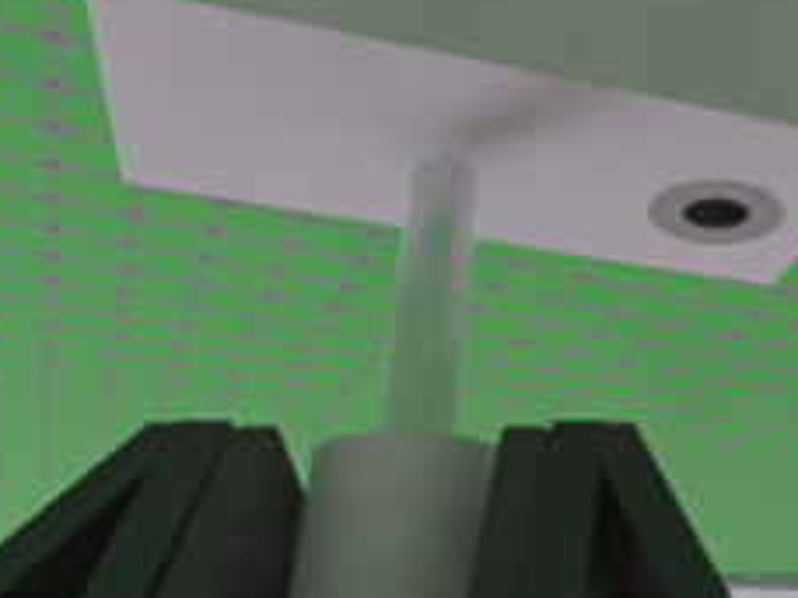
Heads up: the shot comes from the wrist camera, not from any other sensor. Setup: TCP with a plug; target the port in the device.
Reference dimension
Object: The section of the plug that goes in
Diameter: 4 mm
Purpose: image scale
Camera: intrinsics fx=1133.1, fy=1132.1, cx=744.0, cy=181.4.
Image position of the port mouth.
(716, 213)
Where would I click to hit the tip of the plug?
(445, 166)
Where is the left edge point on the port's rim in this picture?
(682, 210)
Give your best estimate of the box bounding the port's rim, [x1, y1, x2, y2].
[682, 197, 750, 229]
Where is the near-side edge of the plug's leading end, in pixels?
(443, 155)
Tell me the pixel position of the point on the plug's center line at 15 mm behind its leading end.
(420, 404)
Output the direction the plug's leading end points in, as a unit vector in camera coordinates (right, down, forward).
[-0.04, -0.87, 0.49]
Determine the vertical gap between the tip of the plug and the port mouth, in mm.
1.1
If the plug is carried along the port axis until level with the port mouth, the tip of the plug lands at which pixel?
(447, 151)
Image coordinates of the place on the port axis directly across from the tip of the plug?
(716, 228)
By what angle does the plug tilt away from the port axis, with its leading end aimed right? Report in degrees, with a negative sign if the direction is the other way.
-2
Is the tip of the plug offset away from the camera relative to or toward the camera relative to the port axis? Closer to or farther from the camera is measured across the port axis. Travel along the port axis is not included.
Toward
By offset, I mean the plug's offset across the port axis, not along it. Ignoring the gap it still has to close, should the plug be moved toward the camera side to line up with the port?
No
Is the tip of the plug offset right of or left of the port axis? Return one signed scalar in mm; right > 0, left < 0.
-17.4
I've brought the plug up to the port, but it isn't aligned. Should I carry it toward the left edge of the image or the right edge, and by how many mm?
The right edge, 17.4 mm
